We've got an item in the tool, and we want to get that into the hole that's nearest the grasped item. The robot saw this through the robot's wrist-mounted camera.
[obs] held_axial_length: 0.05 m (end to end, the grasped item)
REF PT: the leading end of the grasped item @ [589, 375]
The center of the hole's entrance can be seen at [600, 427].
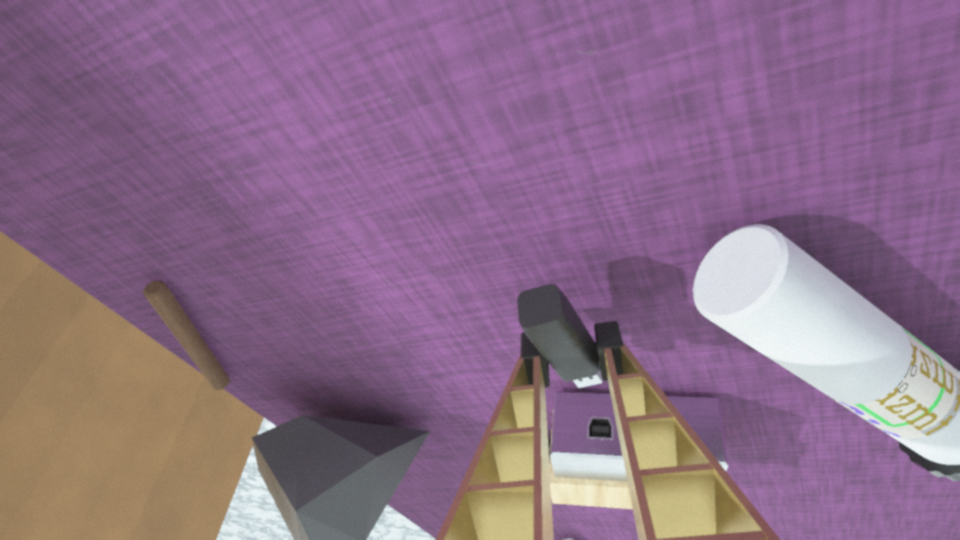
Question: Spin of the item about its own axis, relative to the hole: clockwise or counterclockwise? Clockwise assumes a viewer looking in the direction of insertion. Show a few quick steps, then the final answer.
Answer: Across its tip, its midline runs from [577, 377] to [600, 372]
Matched to the hole, that would run from [577, 376] to [600, 374]
So it's rolled about 8° counterclockwise
Final answer: Counterclockwise

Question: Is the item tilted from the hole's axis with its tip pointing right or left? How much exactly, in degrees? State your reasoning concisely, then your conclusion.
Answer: Tip at [589, 375]
30 mm back along its center line: [561, 336]
If it were straight, that would be at [585, 323]
The difference has a component of 24.6 px left
At about 3.42 px/mm, that's 24.6 / 3.42 = 7.2 mm
Its tail end leans asin(7.2 / 30) = 14° that way, so its tip points right
Final answer: Right, 14°

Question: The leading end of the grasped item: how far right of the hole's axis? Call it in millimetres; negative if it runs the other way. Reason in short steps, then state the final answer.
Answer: Tip at [589, 375], hole at [600, 427]
Gap along the axis ≈ 39.9 mm
Pushed straight in, it lands at [592, 429]
Its miss has a component of 7.6 px left
Scale that way ≈ 2.67 px/mm
Offset = 7.6 / 2.67 = 2.8 mm
Final answer: -2.8

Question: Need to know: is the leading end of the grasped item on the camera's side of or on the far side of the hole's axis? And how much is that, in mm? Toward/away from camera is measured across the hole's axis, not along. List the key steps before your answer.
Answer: Tip at [589, 375], hole at [600, 427]
Gap along the axis ≈ 39.9 mm
Pushed straight in, it lands at [592, 429]
Its miss has a component of 1.2 px towards the camera
Scale that way ≈ 2.45 px/mm
Offset = 1.2 / 2.45 = 0.5 mm
Final answer: Camera's side, 0.5 mm

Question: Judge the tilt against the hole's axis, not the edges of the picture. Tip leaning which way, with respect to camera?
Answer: Away from the camera.

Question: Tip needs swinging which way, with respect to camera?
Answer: Toward the camera.
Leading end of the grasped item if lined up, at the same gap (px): [597, 373]
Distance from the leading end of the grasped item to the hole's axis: 2.9 mm
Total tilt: 16°
